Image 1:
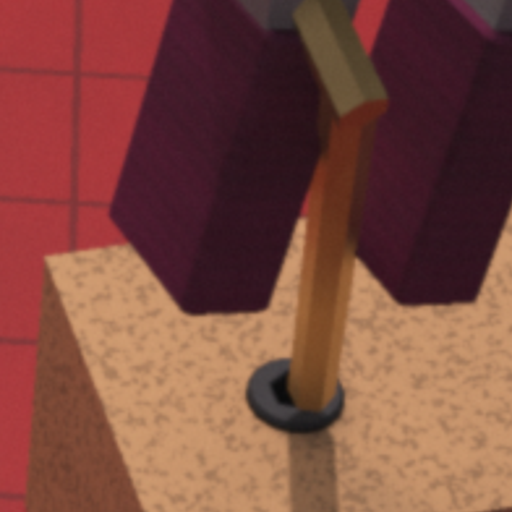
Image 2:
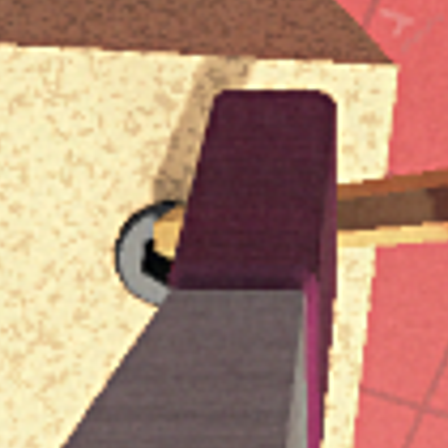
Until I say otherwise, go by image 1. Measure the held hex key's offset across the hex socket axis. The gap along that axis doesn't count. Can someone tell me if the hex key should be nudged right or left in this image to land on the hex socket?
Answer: It should be nudged left.
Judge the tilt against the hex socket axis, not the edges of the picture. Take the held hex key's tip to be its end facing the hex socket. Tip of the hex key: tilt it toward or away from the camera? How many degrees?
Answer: Toward, 25°
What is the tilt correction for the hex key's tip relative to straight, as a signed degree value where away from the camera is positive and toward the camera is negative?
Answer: -25°
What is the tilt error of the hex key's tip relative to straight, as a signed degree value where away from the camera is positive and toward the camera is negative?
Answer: +25°
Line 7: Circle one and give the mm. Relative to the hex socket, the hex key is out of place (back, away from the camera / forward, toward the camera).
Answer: Forward, toward the camera, 2.6 mm
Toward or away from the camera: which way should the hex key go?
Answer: Away from the camera
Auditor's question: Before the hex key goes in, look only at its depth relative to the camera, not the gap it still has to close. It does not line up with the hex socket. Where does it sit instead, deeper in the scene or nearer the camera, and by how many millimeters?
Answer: Nearer the camera, 2.6 mm
